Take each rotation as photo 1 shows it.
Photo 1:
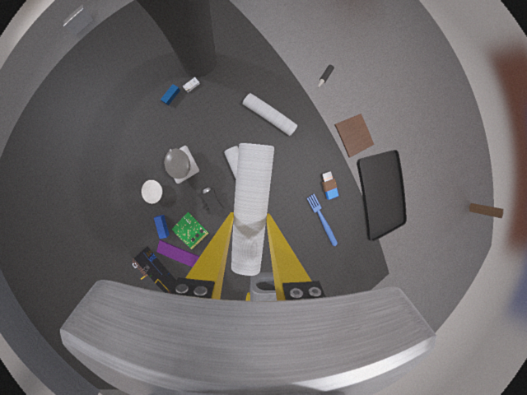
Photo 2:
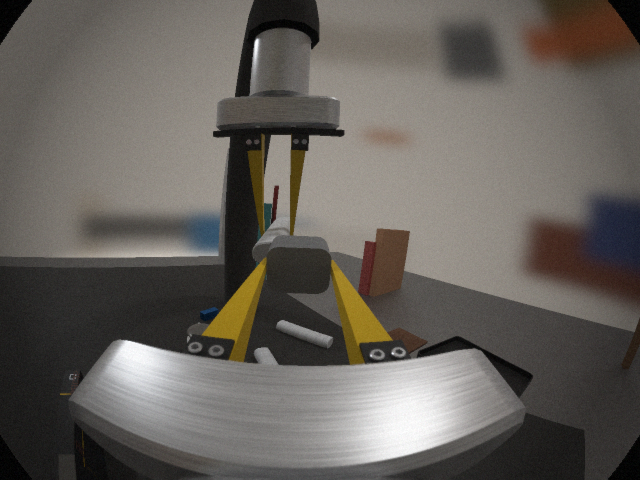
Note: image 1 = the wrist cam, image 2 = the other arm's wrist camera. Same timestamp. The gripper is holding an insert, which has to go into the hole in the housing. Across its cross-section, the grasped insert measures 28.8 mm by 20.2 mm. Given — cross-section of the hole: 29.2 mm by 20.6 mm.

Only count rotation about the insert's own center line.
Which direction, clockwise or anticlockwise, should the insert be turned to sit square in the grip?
Anticlockwise
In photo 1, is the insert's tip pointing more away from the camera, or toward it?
Away
